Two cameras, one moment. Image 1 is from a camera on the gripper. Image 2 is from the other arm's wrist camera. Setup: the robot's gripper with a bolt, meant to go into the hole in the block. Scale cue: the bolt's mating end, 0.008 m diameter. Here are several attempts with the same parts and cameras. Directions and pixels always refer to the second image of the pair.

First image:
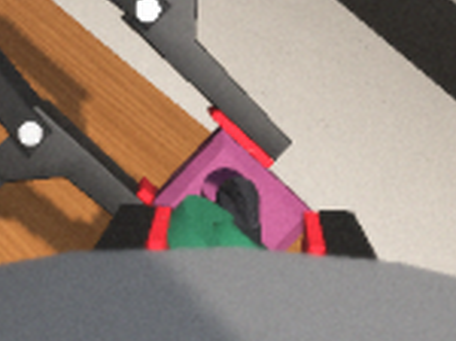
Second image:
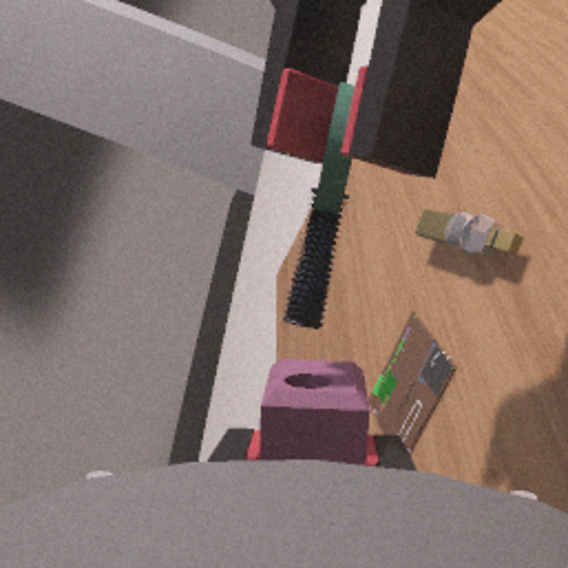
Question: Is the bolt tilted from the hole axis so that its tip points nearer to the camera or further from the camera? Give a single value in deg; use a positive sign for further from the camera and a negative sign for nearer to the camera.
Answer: -5.0
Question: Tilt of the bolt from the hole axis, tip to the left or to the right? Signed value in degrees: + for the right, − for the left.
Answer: -9.6
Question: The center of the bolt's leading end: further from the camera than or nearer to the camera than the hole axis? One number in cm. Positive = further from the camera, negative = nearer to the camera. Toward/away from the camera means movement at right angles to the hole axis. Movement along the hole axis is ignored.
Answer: 0.12
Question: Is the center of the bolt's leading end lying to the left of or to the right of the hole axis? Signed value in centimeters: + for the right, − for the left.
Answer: -0.15
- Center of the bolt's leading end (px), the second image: [302, 324]

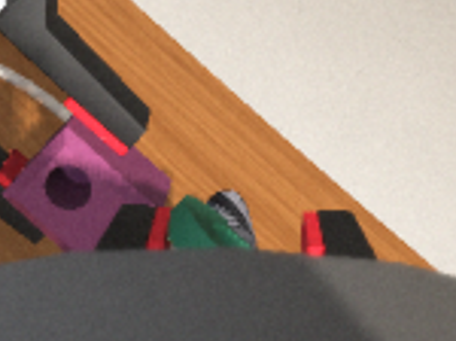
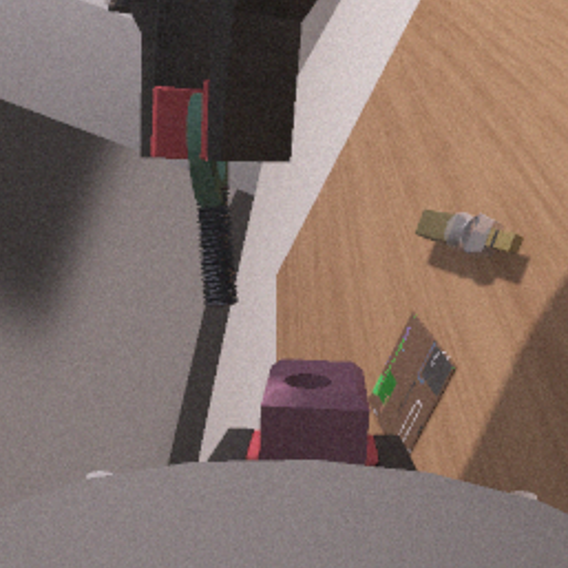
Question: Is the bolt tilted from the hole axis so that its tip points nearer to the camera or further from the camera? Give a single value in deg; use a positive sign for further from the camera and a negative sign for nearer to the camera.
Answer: 0.3
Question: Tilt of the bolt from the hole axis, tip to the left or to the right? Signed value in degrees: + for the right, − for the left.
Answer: 5.8
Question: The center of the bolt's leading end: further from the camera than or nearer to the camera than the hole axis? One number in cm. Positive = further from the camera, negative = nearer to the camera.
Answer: 2.43
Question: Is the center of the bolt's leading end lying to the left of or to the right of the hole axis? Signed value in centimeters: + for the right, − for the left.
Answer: -1.82
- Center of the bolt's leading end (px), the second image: [221, 303]

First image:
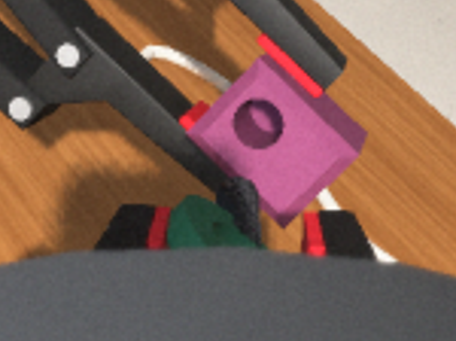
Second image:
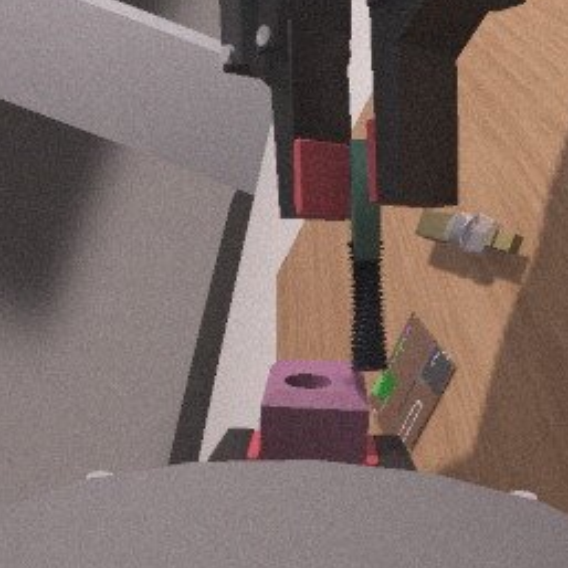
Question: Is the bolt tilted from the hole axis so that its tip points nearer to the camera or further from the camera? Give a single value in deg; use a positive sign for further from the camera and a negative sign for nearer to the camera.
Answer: -10.4
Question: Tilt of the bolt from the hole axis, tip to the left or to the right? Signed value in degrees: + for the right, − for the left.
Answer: 4.7
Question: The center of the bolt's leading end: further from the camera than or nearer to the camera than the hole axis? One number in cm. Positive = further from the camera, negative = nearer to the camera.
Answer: 0.70
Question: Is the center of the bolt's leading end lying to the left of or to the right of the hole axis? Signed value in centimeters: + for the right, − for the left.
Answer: 1.19
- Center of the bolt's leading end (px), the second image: [369, 369]

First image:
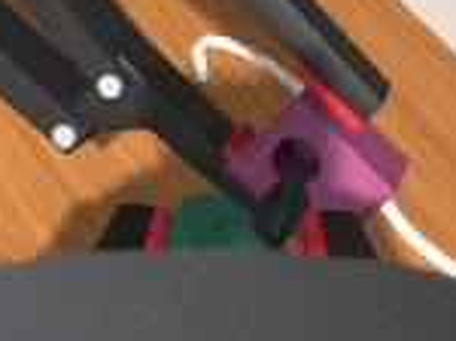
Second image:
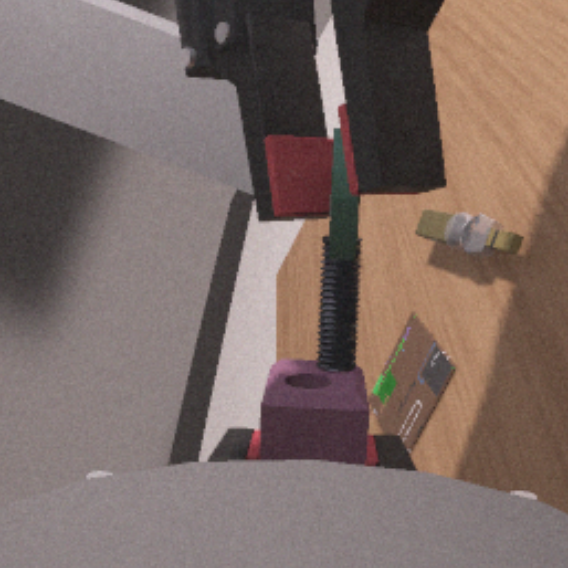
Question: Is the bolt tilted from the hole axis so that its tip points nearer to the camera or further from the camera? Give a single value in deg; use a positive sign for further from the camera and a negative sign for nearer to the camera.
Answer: 0.3
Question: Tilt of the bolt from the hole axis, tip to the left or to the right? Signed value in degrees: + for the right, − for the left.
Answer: 0.1
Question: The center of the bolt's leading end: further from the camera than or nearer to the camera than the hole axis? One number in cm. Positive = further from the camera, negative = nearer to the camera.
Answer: 0.40
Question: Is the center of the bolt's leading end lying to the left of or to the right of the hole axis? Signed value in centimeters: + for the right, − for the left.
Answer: 0.53
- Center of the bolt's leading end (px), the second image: [336, 367]
